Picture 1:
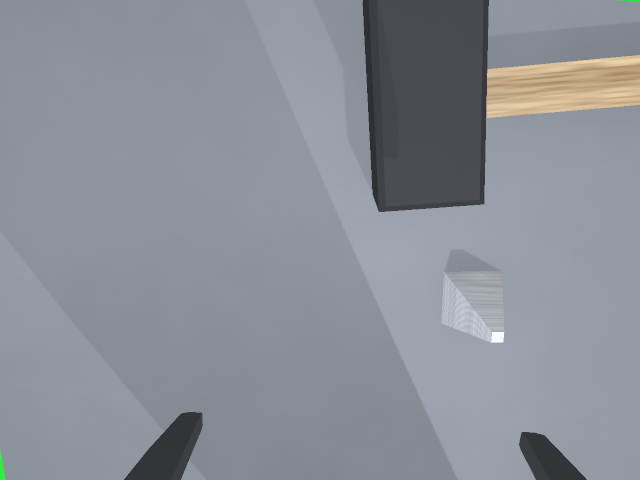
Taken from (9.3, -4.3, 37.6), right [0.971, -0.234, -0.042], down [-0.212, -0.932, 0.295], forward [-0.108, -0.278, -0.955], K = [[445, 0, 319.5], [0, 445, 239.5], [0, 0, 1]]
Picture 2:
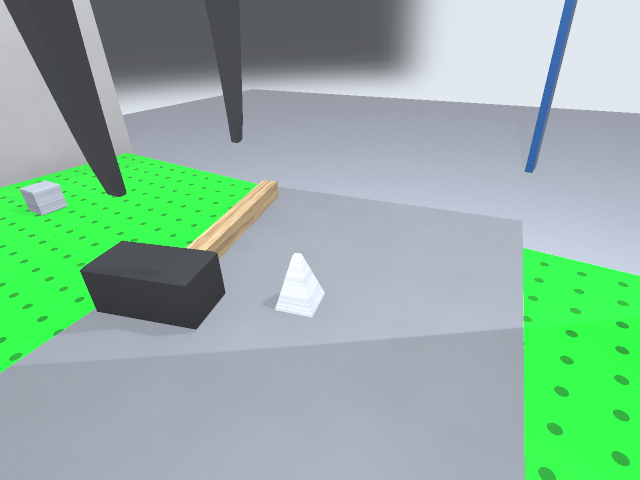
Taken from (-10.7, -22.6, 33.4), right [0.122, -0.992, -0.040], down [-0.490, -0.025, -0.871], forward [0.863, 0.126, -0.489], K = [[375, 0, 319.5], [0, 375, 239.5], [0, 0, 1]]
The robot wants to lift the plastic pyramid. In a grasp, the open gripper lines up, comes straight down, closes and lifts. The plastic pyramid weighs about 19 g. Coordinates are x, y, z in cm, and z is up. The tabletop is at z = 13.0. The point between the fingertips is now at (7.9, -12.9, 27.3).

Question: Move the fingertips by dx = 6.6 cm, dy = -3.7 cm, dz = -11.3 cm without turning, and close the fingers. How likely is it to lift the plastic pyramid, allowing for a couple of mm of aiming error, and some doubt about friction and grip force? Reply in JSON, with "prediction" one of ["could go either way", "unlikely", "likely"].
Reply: {"prediction": "likely"}

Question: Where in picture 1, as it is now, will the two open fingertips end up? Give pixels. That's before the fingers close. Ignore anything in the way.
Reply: (404, 310) and (572, 319)

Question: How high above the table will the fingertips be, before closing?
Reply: 3.0 cm

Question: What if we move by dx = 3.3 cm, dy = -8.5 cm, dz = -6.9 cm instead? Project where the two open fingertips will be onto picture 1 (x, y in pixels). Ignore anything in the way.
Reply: (366, 454) and (554, 466)

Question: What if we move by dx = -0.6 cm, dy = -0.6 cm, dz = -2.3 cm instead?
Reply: (210, 390) and (476, 406)

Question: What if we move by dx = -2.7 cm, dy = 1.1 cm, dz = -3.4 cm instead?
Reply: (149, 340) and (399, 354)
